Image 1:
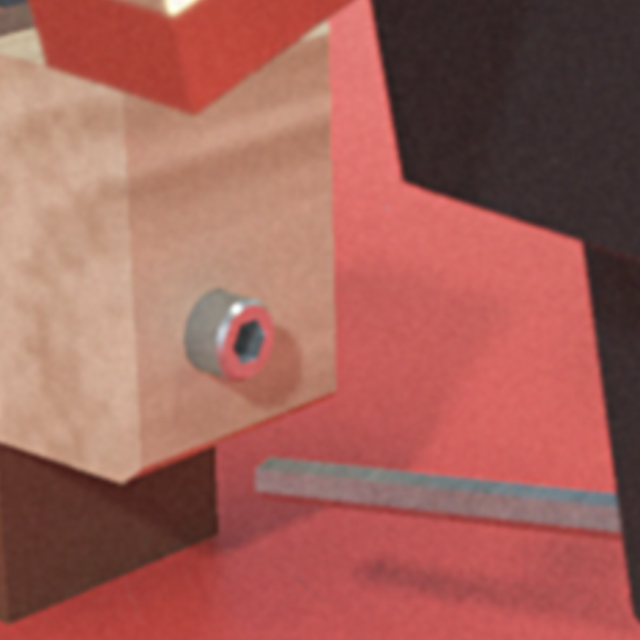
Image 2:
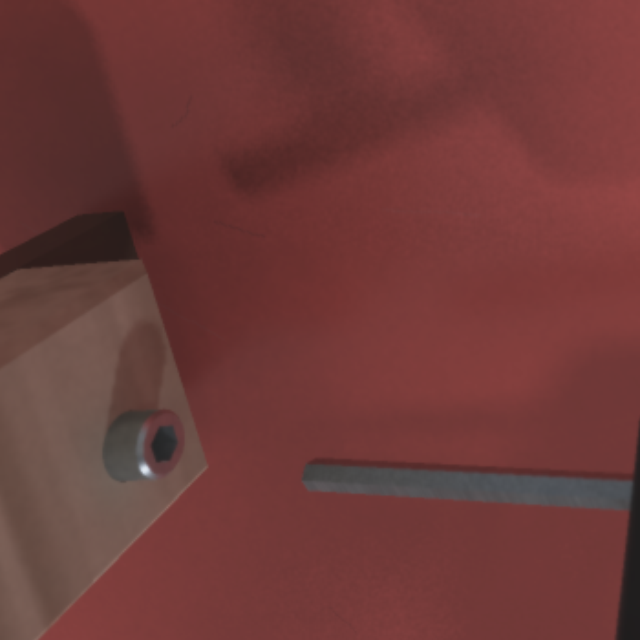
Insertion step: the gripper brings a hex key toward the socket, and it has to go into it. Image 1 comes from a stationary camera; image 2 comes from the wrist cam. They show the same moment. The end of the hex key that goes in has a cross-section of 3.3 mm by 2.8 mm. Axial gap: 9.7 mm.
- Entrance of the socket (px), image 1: (249, 341)
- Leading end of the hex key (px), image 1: (267, 478)
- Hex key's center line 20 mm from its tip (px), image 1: (468, 500)
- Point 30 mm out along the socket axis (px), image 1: (547, 429)
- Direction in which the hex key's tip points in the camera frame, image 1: [-0.75, -0.16, 0.64]
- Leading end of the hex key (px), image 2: (310, 473)
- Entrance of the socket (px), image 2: (164, 443)
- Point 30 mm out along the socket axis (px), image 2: (455, 427)
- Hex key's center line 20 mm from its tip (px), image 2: (478, 483)
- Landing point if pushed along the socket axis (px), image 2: (226, 478)
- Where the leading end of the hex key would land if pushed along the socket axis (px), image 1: (176, 448)

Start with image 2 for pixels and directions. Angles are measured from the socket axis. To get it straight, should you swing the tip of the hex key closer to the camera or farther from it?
closer

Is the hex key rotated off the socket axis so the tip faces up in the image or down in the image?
Up

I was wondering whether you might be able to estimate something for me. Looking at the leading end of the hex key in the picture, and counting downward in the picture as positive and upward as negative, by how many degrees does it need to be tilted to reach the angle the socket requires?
+5°

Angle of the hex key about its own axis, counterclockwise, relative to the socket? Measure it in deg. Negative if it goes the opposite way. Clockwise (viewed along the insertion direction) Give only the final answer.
17

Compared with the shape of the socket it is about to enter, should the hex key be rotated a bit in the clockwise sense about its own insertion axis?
Yes

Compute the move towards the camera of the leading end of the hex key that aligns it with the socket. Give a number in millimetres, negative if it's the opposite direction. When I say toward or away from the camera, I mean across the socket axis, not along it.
10

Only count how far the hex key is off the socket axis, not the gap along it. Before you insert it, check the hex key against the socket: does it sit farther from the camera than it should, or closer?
Farther

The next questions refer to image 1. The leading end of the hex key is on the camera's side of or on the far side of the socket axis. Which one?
Camera's side
